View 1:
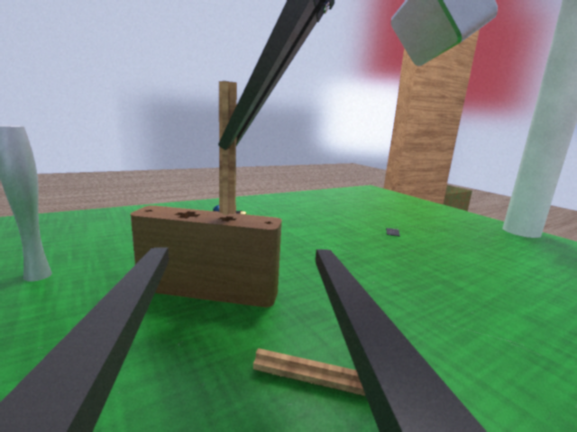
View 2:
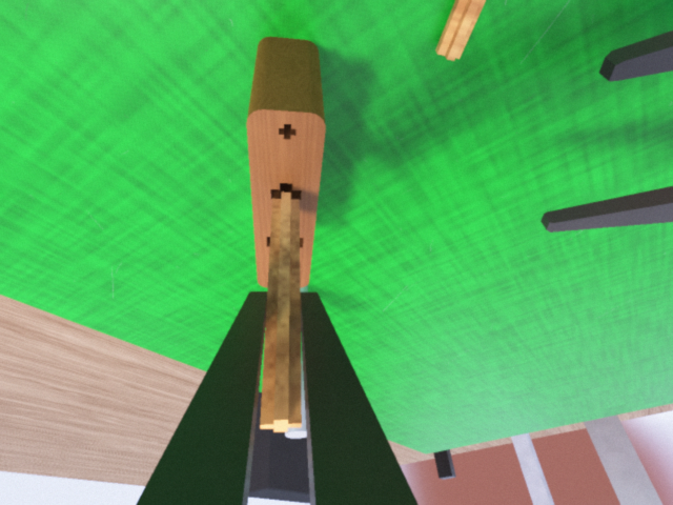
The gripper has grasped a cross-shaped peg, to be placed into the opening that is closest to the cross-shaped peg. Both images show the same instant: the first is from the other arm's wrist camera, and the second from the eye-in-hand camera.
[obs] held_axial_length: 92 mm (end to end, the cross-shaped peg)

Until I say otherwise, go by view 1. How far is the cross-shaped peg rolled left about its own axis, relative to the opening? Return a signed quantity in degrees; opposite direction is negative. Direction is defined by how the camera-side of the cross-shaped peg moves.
0

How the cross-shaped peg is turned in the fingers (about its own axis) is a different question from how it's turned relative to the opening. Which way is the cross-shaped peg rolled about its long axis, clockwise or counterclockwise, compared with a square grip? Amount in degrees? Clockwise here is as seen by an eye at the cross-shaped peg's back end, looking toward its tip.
0 deg

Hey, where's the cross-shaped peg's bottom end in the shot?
(227, 212)

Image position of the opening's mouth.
(227, 218)

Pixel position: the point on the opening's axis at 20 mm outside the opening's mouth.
(227, 192)

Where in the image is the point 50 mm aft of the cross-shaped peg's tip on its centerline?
(227, 145)

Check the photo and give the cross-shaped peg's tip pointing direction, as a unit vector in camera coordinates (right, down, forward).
[-0.06, 0.95, 0.30]

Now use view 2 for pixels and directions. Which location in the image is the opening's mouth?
(286, 195)

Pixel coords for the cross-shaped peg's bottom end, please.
(285, 202)

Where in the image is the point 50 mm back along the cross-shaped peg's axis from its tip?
(283, 300)

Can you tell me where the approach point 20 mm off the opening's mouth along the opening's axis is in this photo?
(285, 228)

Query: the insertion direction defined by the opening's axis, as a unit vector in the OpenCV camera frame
[-0.07, -0.77, 0.63]

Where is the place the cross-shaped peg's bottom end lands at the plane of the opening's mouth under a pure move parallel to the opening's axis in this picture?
(286, 195)

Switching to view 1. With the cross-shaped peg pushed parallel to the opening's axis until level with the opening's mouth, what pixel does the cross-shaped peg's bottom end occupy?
(227, 218)
